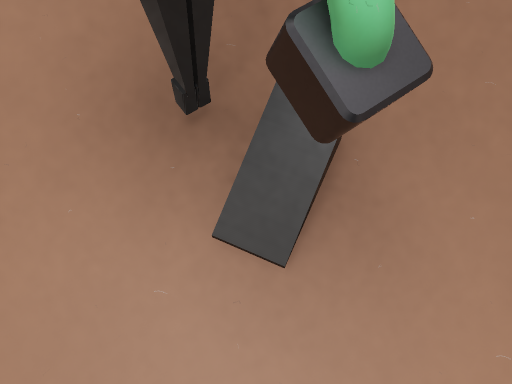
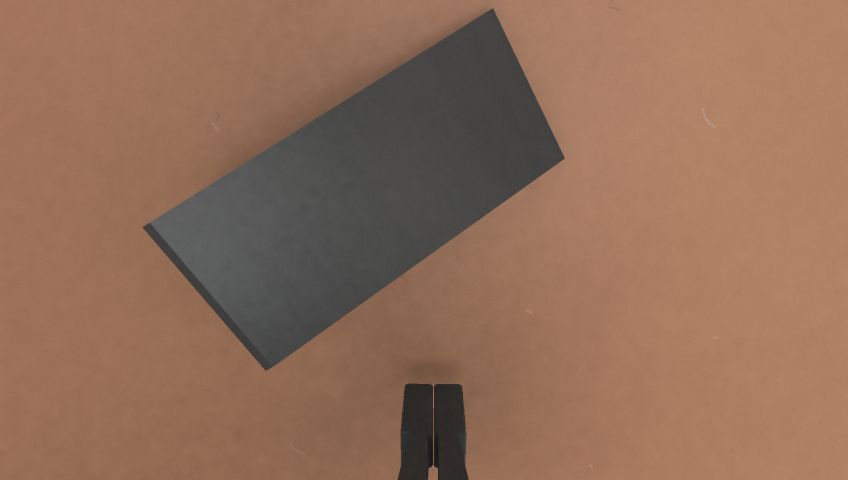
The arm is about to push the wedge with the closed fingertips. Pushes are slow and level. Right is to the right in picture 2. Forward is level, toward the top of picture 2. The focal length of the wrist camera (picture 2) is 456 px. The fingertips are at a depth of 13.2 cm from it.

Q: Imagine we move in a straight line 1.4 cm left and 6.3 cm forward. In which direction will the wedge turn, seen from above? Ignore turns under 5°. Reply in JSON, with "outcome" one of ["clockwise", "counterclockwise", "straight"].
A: {"outcome": "counterclockwise"}

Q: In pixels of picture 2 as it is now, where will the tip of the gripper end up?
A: (374, 187)

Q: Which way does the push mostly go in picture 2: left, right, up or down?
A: up

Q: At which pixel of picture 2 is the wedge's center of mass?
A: (343, 203)
